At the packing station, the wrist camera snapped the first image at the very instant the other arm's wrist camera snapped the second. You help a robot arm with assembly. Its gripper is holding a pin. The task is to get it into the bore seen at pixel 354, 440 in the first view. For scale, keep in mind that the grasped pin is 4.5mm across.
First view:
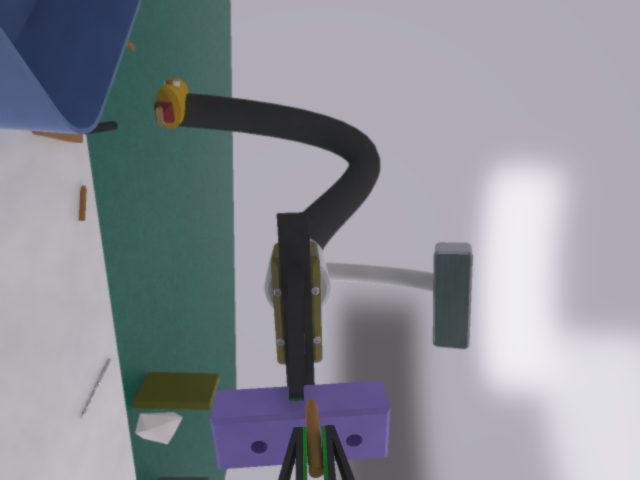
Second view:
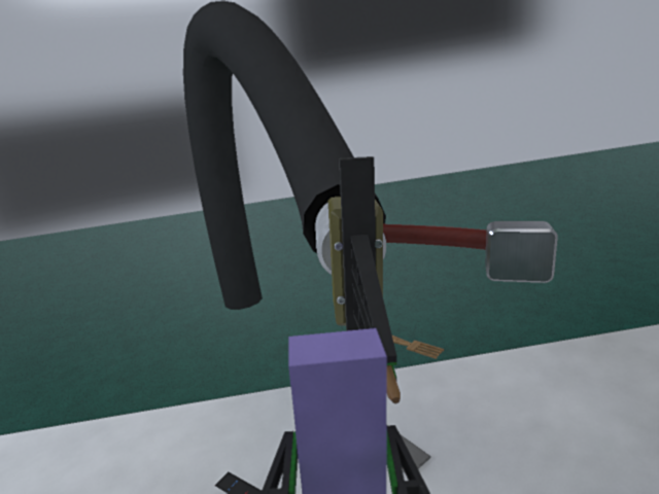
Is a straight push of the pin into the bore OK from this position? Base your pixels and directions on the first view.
Not yet. Move the pin 14.3 mm right and 22.2 mm away from the camera. Then guide it straight in.
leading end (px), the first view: (310, 402)
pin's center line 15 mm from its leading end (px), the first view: (313, 435)
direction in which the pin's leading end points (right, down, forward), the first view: [-0.09, -0.37, 0.93]
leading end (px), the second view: (396, 400)
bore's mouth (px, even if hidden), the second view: (330, 368)
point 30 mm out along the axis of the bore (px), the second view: (323, 320)
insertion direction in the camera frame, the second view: [0.10, 0.36, -0.93]
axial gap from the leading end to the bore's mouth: 0.9 mm
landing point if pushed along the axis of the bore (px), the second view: (396, 402)
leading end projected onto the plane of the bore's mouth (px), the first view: (310, 400)
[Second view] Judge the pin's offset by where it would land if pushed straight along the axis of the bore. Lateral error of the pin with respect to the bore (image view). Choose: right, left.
Right
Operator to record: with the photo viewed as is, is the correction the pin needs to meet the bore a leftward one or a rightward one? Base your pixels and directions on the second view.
Leftward
